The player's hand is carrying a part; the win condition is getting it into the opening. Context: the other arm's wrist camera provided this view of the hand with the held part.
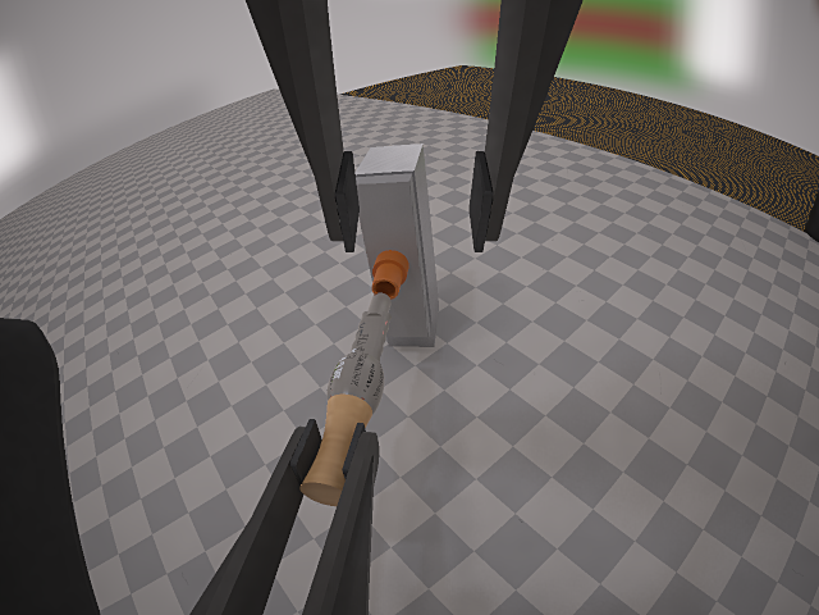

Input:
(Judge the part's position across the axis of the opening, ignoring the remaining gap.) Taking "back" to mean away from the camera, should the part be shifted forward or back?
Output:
forward

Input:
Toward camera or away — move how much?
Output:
1 mm toward the camera.

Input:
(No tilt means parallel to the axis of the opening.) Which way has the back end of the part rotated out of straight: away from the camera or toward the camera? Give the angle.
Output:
Toward the camera, 1.9°
